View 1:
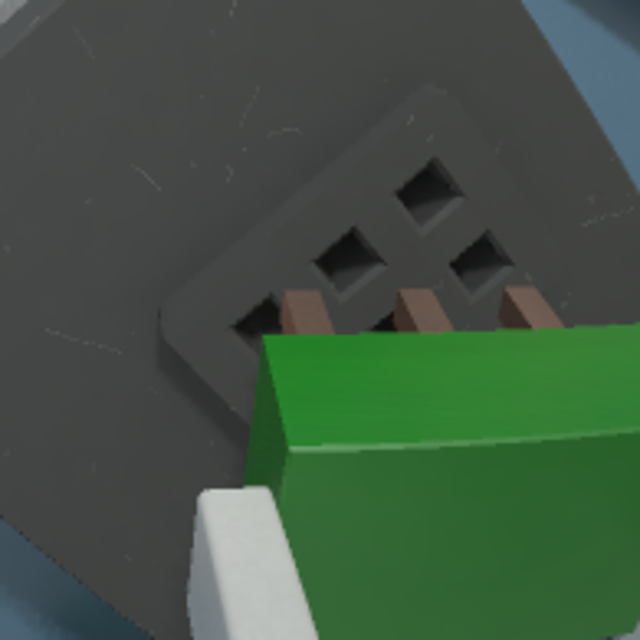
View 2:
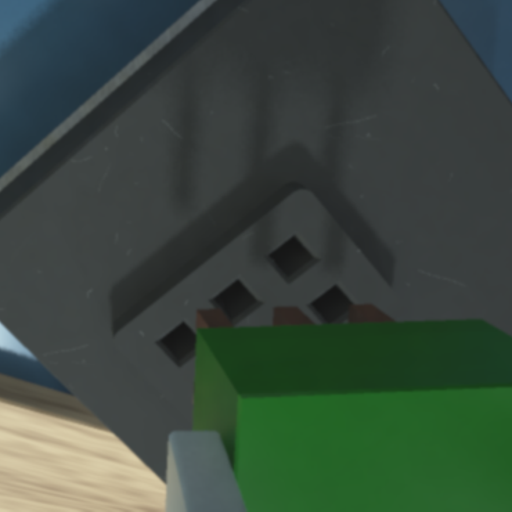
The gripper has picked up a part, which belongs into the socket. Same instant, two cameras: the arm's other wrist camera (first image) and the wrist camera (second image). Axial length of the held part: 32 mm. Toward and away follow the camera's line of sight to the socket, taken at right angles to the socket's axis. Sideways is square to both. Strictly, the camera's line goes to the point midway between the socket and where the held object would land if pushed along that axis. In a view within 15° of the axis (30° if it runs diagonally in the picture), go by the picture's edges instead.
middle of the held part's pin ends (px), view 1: [402, 353]
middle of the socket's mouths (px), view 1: [376, 299]
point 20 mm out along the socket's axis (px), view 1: [436, 386]
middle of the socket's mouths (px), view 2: [257, 324]
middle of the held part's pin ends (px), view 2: [281, 353]
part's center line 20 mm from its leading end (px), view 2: [347, 430]
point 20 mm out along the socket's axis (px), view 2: [299, 393]
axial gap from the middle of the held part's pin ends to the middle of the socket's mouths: 11.1 mm
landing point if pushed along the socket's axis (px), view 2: [260, 319]
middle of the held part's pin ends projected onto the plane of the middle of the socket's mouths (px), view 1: [371, 307]
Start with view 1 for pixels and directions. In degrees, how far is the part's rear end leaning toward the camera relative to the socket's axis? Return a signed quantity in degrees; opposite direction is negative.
-0.4
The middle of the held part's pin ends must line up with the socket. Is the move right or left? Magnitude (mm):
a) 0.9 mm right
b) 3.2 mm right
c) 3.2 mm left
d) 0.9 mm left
a
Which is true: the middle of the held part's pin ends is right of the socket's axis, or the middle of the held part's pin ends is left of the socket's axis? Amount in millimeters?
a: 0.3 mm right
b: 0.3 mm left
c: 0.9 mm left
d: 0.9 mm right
c
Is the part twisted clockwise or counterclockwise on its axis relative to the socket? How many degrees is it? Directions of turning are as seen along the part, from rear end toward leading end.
41.9° clockwise
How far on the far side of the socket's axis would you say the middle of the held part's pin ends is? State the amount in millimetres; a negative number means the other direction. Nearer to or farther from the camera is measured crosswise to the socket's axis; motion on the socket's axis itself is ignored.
0.6
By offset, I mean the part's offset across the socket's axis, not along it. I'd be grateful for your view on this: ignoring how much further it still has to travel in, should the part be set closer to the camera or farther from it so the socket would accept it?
closer
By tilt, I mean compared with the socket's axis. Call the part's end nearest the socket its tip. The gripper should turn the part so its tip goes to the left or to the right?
So the tip goes to the left.
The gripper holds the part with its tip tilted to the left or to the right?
The tip is tilted to the right.
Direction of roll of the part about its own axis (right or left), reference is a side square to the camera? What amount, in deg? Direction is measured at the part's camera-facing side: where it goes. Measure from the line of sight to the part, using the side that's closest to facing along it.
29.9° right
